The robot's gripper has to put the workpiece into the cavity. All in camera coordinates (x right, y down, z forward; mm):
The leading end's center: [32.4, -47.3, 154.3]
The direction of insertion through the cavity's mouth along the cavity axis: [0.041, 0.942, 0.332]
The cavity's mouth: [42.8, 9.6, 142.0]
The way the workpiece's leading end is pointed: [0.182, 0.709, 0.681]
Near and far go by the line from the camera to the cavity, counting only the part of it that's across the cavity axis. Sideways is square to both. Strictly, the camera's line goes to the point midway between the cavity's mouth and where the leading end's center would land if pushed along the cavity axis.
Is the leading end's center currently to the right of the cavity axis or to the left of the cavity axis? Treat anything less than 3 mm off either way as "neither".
Left

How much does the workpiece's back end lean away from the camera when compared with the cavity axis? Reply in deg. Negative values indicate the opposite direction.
-25

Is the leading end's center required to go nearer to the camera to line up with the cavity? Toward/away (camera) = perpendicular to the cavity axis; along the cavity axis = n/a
Yes

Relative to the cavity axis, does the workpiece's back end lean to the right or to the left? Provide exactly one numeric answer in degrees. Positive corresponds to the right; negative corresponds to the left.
-2
